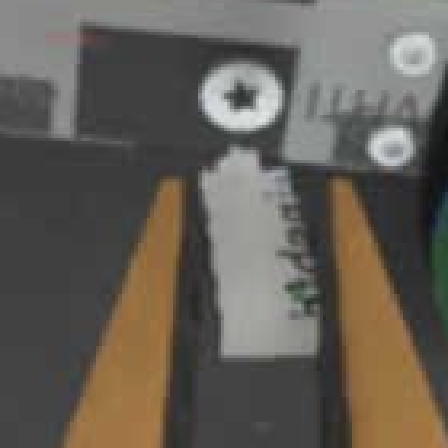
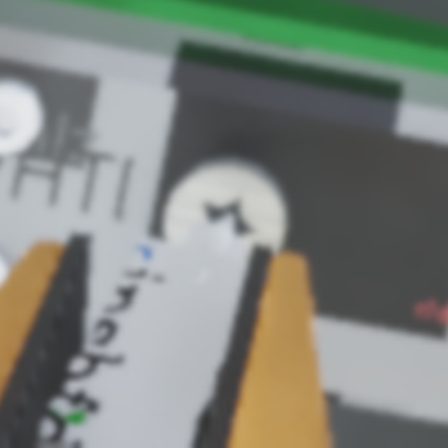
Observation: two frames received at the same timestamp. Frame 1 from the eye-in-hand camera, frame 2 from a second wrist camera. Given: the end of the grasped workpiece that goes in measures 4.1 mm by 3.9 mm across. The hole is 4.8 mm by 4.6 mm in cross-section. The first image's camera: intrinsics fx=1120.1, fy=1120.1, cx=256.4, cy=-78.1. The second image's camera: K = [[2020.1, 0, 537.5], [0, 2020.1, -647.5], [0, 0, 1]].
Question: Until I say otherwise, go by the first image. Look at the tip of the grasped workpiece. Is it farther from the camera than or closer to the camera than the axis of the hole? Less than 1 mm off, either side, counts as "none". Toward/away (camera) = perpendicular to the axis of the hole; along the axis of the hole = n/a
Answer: Farther

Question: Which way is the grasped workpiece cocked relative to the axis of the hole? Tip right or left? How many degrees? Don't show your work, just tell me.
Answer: 7 deg left

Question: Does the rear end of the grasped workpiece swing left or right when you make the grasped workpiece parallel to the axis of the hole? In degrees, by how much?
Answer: 7 deg left

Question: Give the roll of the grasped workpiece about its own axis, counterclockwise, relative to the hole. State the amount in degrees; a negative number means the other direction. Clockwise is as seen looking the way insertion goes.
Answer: 3

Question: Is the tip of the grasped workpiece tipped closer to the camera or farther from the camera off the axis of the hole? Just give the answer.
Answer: Farther

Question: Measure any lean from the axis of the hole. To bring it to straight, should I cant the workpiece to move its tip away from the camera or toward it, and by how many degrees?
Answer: Tip toward the camera, 5°
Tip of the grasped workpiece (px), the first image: (238,160)
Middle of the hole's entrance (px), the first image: (241,97)
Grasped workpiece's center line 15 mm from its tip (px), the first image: (255,255)
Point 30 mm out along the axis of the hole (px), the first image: (237,309)
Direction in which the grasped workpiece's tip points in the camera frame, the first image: [-0.12, -0.37, 0.92]
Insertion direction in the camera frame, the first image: [0.00, -0.45, 0.90]
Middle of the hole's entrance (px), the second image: (224,224)
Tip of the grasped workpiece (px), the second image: (217,239)
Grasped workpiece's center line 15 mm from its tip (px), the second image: (154,373)
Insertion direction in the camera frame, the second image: [-0.02, -0.05, 1.00]
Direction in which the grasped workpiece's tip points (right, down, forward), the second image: [0.10, -0.12, 0.99]
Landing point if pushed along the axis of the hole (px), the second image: (231,190)
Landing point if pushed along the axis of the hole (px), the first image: (239,117)
